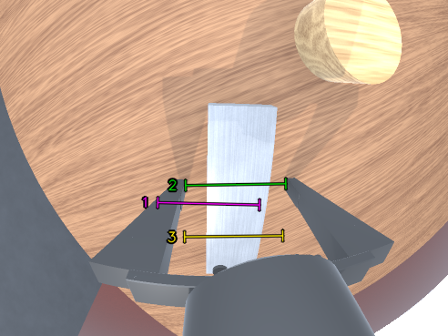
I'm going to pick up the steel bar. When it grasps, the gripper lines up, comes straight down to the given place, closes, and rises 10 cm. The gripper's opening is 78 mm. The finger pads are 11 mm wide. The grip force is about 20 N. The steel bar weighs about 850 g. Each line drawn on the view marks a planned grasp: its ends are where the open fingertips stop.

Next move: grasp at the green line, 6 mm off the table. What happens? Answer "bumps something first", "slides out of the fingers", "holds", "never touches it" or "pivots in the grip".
holds
